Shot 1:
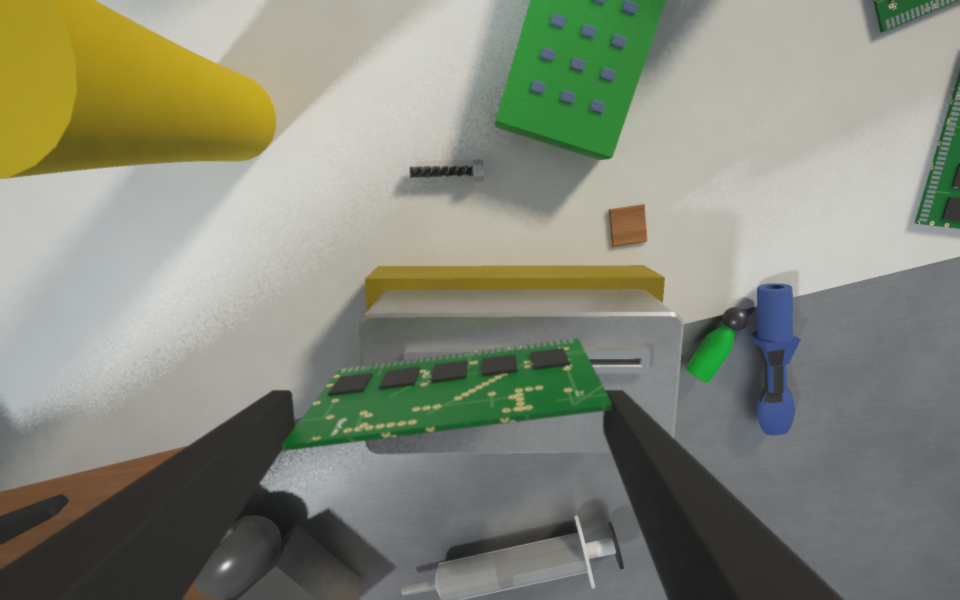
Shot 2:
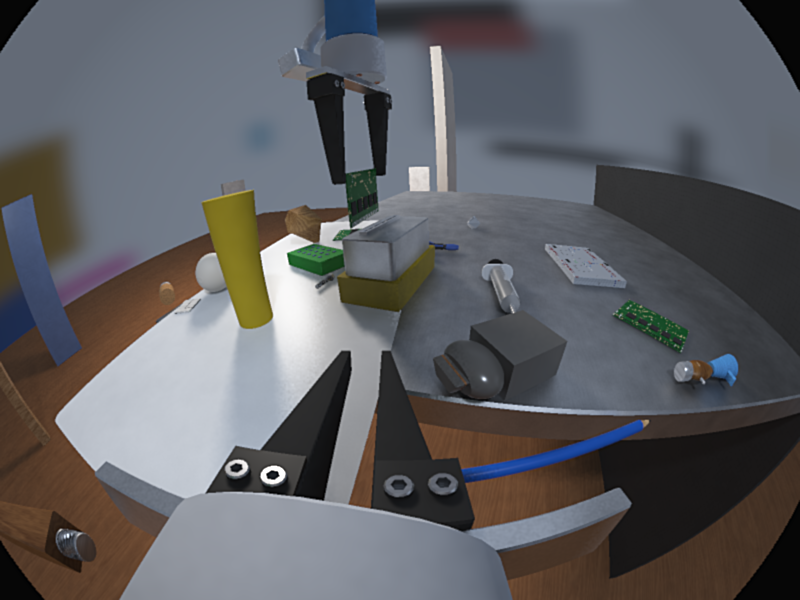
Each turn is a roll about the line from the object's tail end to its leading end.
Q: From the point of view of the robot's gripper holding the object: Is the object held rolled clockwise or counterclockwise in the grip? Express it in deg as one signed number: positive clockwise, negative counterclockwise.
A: -8
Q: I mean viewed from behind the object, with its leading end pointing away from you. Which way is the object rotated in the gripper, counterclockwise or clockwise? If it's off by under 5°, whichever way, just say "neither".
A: counterclockwise
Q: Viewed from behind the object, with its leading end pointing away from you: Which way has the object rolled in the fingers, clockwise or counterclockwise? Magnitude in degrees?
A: counterclockwise, 8°
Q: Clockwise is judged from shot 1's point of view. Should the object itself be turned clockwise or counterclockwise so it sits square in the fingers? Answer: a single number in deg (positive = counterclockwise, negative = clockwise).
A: -8
